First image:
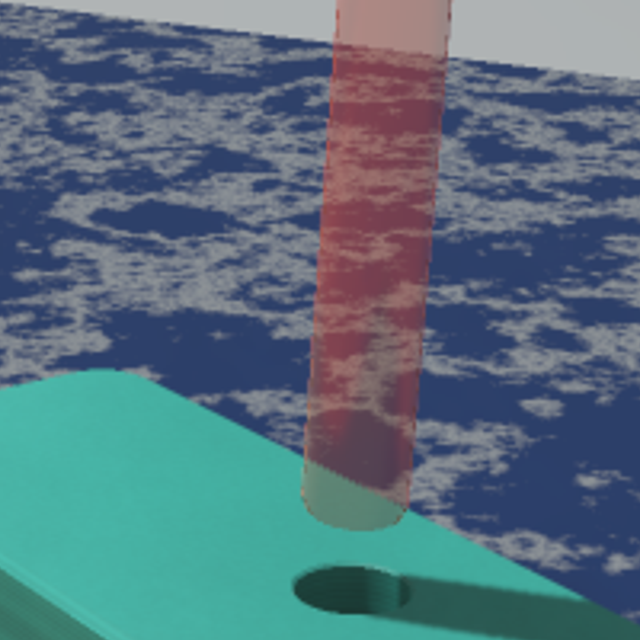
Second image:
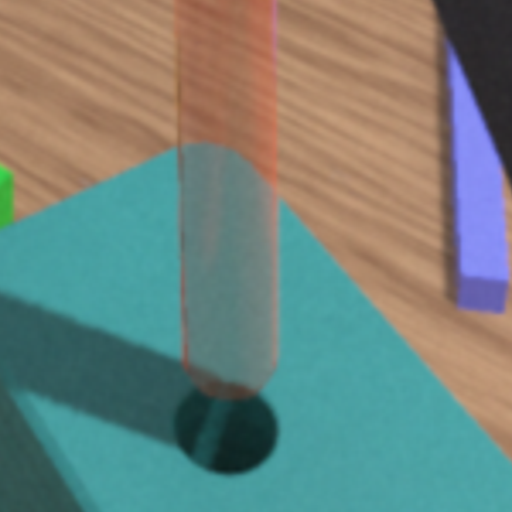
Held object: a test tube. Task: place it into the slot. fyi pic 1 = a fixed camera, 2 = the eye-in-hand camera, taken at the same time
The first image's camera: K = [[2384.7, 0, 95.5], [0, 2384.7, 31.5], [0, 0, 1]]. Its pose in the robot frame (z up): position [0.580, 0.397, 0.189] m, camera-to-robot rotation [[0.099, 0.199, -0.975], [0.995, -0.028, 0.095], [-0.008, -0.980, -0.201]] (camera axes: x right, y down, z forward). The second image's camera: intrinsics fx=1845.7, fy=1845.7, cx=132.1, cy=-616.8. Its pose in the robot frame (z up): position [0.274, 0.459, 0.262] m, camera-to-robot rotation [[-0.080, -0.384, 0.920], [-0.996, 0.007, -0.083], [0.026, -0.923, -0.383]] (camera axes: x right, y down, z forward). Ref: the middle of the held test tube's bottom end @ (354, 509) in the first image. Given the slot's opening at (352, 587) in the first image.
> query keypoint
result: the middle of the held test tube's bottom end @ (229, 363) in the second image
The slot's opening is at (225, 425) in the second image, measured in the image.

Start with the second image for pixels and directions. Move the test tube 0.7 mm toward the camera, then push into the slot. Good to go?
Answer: No. Tilt the test tube's top 3° right and 3° toward the camera, pivoting on its bottom. Then make that move, and guide it straight in.
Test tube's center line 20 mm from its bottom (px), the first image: (372, 282)
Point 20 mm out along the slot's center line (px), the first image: (356, 360)
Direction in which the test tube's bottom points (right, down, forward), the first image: [-0.05, 0.97, 0.25]
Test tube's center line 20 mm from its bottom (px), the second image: (227, 193)
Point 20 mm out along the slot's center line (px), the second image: (235, 269)
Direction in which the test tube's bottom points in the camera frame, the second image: [0.03, 0.94, 0.33]
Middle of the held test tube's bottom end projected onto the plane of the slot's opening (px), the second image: (226, 418)
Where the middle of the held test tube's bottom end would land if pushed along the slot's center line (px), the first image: (352, 591)
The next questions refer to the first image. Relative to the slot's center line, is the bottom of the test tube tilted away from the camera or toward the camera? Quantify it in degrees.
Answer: 3° away
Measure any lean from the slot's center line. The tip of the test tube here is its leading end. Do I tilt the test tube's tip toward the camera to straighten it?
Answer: Yes.
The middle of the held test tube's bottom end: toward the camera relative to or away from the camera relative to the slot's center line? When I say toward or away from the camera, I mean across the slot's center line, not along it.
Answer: Toward
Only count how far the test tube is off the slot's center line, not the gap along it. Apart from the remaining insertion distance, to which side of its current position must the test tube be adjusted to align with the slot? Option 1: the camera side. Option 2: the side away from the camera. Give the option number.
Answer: 2
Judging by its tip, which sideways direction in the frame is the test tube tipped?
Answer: Left
